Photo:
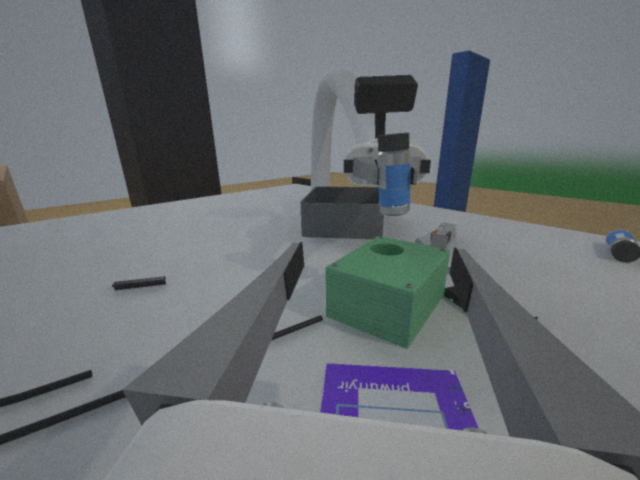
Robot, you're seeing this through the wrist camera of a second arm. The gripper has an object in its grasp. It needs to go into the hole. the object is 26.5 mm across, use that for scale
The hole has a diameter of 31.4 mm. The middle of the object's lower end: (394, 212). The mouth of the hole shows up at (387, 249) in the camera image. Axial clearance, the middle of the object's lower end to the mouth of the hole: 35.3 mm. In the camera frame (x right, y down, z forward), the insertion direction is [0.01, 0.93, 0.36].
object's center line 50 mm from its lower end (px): (393, 153)
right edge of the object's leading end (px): (407, 211)
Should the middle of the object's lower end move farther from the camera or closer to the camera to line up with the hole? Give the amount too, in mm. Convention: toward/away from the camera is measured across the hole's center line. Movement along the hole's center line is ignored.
Hard to tell from this view: probably between 9 mm closer and 2 mm farther. I'd look again from closer, or from another side.
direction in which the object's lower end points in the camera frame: [0.10, 0.92, 0.38]
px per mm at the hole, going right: 1.1
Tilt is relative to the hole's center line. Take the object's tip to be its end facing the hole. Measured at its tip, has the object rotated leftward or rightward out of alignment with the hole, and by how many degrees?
Rightward, 5°
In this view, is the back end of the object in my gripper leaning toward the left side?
Yes
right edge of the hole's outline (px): (404, 250)
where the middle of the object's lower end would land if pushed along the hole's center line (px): (391, 249)
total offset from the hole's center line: 4 mm
